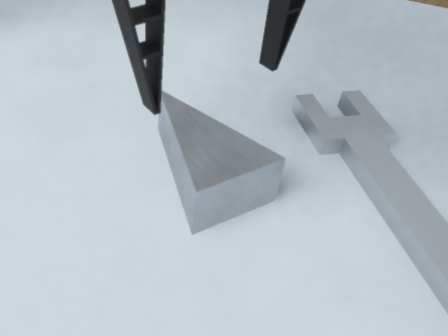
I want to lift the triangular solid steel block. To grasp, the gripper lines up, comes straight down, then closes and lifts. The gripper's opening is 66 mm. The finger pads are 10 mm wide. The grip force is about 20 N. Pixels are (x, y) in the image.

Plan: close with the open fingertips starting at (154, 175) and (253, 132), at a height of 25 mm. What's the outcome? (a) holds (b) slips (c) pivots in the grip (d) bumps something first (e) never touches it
a
